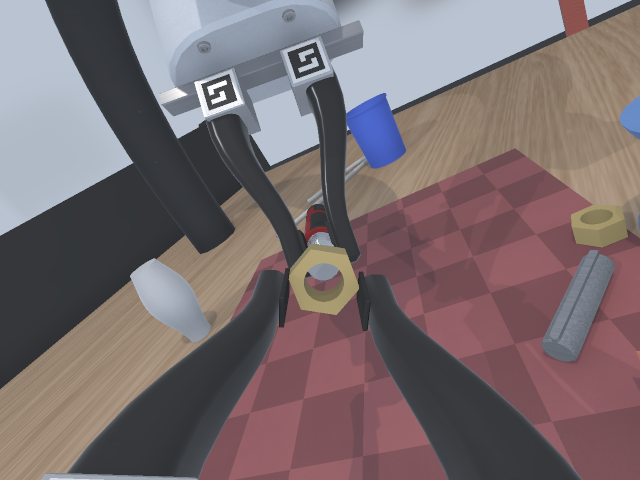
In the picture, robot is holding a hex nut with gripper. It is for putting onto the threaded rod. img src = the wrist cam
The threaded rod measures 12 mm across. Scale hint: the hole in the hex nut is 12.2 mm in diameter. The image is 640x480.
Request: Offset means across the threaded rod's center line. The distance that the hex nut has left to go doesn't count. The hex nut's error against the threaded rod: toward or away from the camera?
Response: Away
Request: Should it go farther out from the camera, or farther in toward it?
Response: Farther in toward the camera, 1.5 mm.
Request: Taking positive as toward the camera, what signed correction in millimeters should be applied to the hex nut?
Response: +1.5 mm
